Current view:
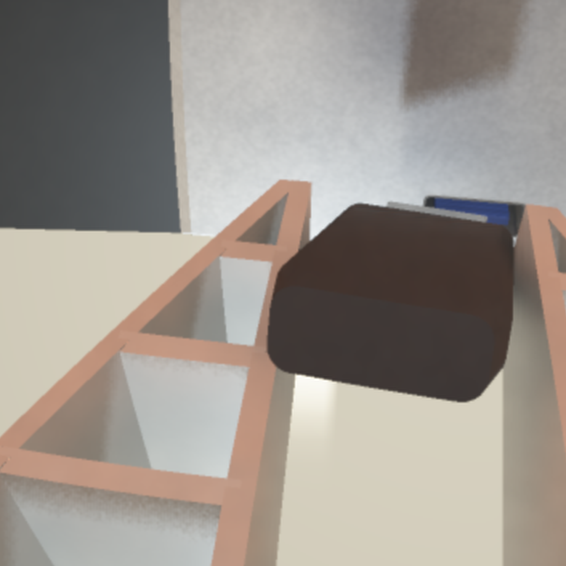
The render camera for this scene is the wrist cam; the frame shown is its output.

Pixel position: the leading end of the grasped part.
(435, 226)
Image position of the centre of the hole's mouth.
(473, 216)
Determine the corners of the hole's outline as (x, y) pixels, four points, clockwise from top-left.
(426, 196), (525, 205), (518, 235), (421, 227)
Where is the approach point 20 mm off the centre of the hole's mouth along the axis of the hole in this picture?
(481, 331)
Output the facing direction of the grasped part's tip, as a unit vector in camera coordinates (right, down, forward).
[0.04, -0.18, 0.98]
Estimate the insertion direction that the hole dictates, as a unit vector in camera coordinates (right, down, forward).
[-0.05, -0.64, 0.77]
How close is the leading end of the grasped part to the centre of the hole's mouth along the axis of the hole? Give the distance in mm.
5.9 mm
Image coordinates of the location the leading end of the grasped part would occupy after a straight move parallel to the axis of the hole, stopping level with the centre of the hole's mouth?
(434, 196)
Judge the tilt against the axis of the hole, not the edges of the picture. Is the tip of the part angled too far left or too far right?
Too far right
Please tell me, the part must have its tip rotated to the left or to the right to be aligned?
To the left.
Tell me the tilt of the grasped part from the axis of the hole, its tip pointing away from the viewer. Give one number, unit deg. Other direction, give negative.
+30
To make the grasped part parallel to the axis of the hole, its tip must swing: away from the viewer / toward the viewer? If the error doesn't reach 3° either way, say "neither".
toward
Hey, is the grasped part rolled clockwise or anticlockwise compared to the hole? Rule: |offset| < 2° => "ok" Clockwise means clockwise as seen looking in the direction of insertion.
ok
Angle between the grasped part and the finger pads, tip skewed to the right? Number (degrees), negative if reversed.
+8
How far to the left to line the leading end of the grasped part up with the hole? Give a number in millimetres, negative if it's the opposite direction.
-4.7
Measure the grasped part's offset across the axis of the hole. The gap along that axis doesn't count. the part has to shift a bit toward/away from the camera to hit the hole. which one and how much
away, 3.6 mm
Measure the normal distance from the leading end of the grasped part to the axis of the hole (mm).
6.0 mm
